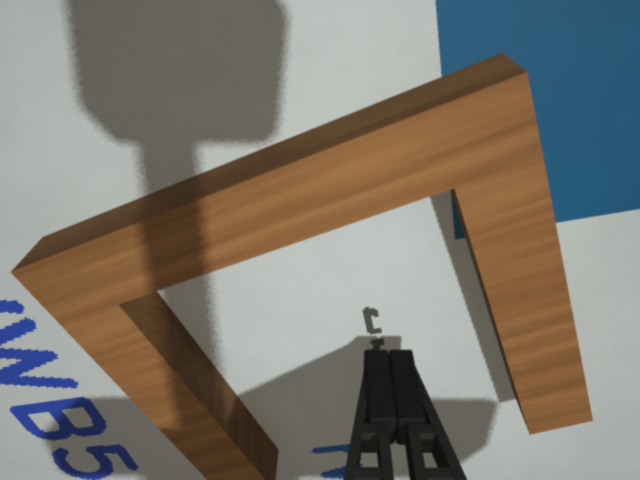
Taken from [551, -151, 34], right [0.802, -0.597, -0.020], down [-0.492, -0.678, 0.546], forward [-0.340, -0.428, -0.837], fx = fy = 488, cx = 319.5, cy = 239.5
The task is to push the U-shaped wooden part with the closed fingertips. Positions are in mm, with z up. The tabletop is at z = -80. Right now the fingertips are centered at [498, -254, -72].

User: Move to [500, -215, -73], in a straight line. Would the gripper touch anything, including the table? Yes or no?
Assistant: No

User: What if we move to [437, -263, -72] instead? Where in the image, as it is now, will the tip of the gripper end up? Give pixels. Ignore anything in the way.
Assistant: [257, 445]

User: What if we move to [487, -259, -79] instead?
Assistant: [365, 367]

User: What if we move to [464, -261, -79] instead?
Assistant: [312, 398]
